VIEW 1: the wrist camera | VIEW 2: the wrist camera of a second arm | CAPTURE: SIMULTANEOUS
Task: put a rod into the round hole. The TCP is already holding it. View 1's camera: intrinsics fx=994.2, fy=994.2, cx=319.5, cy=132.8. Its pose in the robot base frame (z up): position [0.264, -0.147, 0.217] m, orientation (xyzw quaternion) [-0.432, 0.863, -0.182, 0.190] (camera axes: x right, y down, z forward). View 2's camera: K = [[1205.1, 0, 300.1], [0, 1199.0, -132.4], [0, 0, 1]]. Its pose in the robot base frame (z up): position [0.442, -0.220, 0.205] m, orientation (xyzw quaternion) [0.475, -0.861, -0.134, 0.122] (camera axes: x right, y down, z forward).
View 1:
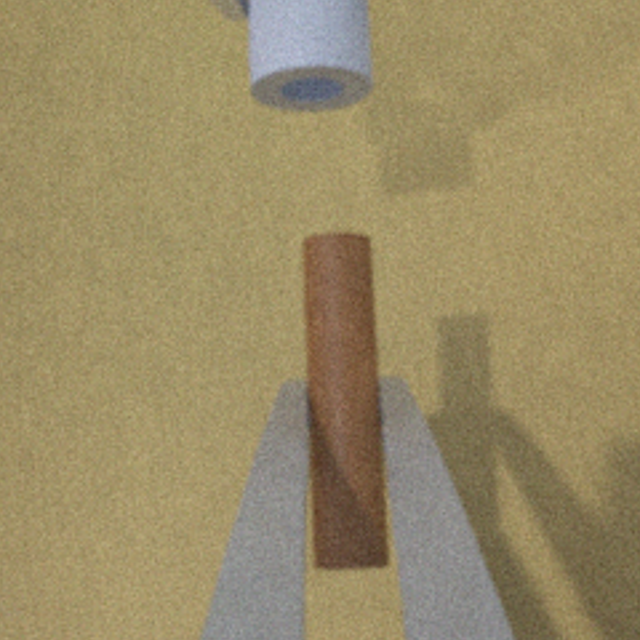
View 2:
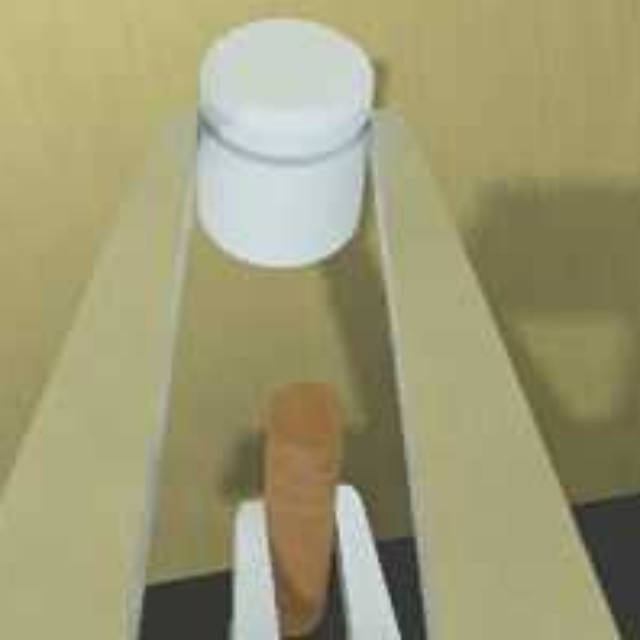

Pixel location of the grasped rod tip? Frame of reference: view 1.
[336, 240]

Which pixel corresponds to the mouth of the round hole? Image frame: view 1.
[311, 90]

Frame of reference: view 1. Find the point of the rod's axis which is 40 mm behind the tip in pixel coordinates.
[349, 518]

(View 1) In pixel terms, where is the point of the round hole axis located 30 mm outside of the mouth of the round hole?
[318, 258]

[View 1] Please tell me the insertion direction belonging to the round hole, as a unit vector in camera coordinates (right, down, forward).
[-0.04, -0.94, 0.34]

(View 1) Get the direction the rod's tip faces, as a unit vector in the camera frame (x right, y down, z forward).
[-0.04, -0.94, 0.34]

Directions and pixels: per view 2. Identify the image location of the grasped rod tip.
[307, 414]

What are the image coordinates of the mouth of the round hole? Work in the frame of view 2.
[279, 203]

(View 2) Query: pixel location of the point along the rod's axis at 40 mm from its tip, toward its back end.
[292, 579]

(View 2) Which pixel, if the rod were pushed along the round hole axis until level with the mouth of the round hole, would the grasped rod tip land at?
[321, 264]

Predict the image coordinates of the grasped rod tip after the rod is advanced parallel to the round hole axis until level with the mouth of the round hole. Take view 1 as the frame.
[328, 64]

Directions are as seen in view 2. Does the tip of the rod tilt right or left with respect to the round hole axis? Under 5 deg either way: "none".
none

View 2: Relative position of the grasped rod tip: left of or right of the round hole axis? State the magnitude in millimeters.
Right, 6 mm

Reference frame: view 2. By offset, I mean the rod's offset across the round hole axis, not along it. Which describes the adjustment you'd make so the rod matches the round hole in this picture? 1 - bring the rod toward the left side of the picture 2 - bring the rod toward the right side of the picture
1

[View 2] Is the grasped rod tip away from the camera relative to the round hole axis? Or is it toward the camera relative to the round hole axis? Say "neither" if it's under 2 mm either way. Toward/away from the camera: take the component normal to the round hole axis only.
Toward

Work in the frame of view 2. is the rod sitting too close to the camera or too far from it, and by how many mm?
too close to the camera, 10 mm

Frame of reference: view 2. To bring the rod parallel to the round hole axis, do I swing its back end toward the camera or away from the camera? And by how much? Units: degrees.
0.0 deg

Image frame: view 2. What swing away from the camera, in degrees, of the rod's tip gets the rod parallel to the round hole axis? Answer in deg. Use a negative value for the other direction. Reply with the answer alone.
0.0

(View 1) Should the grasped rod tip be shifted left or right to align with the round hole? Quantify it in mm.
Left, 3 mm

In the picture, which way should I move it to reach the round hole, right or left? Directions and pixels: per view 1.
left
